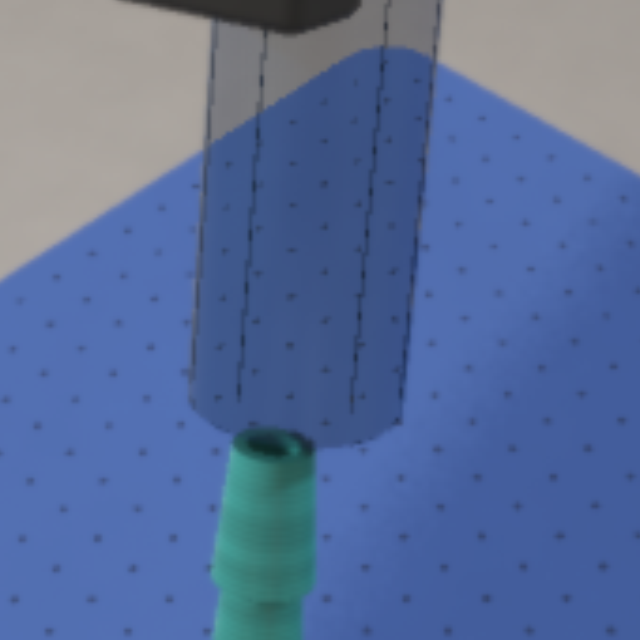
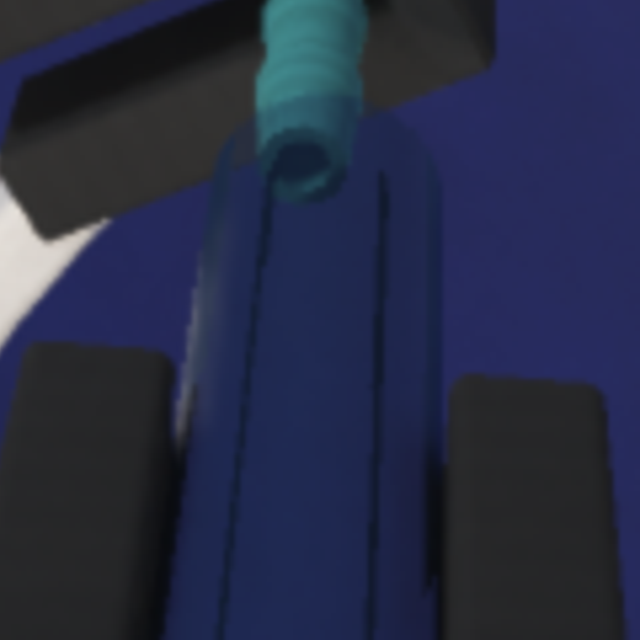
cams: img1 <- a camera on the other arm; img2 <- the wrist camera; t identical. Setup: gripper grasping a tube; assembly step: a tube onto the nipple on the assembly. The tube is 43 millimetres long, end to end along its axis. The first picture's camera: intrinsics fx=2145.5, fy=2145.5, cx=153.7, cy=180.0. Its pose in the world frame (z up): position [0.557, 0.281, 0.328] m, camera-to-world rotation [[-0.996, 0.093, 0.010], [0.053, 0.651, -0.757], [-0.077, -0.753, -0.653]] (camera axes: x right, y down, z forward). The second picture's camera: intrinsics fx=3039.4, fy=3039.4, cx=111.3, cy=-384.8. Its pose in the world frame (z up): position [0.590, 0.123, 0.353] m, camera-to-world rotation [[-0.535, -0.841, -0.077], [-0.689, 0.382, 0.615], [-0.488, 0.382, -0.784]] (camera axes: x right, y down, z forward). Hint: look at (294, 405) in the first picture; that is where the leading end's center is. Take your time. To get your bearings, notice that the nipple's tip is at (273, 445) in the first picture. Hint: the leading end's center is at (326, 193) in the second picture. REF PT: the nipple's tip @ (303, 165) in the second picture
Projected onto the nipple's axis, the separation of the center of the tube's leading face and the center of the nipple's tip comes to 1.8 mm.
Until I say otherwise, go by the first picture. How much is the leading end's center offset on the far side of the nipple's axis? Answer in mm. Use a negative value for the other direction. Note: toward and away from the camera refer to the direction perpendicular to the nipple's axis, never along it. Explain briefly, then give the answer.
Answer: The first picture: leading end at (294, 405), nipple at (273, 445)
The second picture: leading end at (326, 193), nipple at (303, 165)
Let g be the gap along the axis, d the offset away from the first picture's camera, and s the offset to the right in the first picture
s ≈ 0.8 mm
In the first picture it looks 2.0 mm out along the axis: 0.91 g + 0.42 d = 2.0
In the second picture it looks 1.2 mm across the axis (right is positive): 0.86 d + 0.51 s = 1.2
Solving: g = 1.8 mm, d = 0.9 mm
Final answer: 0.9
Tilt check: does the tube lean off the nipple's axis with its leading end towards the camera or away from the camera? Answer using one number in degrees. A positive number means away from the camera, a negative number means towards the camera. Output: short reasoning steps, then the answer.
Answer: Leading end at (294, 405)
10 mm back along its center line: (310, 209)
If it were straight, that would be at (310, 209)
The difference has a component of 0.0 px away from the camera
At about 6.7 px/mm, that's 0.0 / 6.7 = 0.0 mm
Its rear end leans asin(0.0 / 10) = 0° that way
Final answer: 0
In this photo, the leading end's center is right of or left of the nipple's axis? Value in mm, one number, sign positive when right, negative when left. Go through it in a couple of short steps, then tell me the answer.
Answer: Leading end at (294, 405), nipple at (273, 445)
Gap along the axis ≈ 1.8 mm
Pushed straight on, it lands at (291, 439)
Its miss has a component of 17.5 px right
Scale that way ≈ 20.73 px/mm
Offset = 17.5 / 20.73 = 0.8 mm
Final answer: 0.8
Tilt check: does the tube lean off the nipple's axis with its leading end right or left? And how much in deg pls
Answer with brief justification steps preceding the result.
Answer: Leading end at (294, 405)
10 mm back along its center line: (310, 209)
If it were straight, that would be at (310, 209)
The difference has a component of 0.0 px left
At about 21.4 px/mm, that's 0.0 / 21.4 = 0.0 mm
Its rear end leans asin(0.0 / 10) = 0° that way
Final answer: 0 degrees
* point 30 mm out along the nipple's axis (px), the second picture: (267, 576)
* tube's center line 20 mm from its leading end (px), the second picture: (308, 453)
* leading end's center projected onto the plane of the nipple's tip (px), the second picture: (327, 173)
